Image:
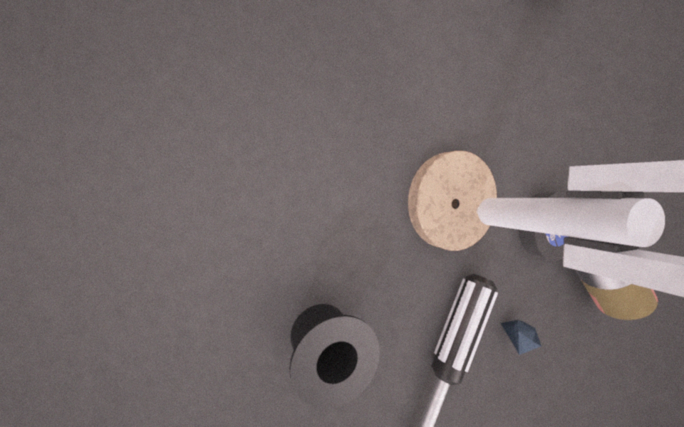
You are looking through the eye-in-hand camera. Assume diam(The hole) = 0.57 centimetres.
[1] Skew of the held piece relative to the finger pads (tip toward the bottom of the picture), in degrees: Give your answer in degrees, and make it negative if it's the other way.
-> 2
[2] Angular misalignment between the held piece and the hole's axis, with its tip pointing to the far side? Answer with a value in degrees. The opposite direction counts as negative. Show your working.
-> If it were straight, the held piece would be seen about 47° from end-on
It's seen about 37° from end-on
Its tail end leans 47 - 37 = 10° to the near side, so its tip points to the far side
Answer: 10
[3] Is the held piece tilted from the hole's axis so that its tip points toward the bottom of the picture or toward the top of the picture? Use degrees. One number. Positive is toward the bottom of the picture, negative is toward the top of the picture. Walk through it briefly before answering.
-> Tip at (480, 210)
50 mm back along its center line: (575, 217)
If it were straight, that would be at (592, 222)
The difference has a component of 3.2 px toward the top of the picture
At about 2.81 px/mm, that's 3.2 / 2.81 = 1.1 mm
Its tail end leans asin(1.1 / 50) = 1° that way, so its tip points toward the bottom of the picture
Answer: 1
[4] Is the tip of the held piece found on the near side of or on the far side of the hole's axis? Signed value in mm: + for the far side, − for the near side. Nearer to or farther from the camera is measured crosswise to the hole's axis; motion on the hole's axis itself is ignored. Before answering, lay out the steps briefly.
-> Tip at (480, 210), hole at (455, 203)
Gap along the axis ≈ 8.0 mm
Pushed straight in, it lands at (469, 209)
Its miss has a component of 14.2 px to the far side
Scale that way ≈ 1.45 px/mm
Offset = 14.2 / 1.45 = 9.8 mm
Answer: 9.8
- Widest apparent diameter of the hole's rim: 11 px
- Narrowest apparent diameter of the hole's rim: 8 px
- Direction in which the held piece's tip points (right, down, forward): [-0.20, -0.06, 0.98]
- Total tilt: 10 deg
